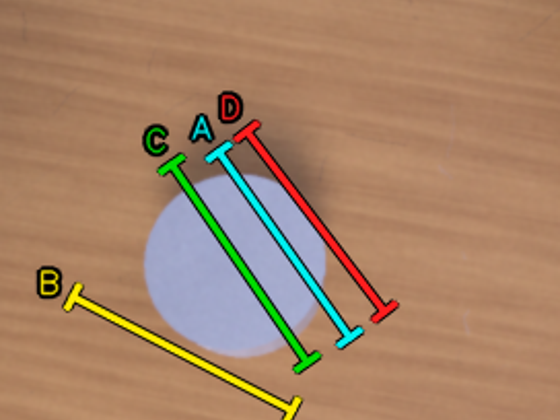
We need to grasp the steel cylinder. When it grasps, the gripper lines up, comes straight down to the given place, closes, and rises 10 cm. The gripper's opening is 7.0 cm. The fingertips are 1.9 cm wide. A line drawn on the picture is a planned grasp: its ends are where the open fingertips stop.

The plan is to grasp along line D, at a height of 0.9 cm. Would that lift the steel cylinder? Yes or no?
No
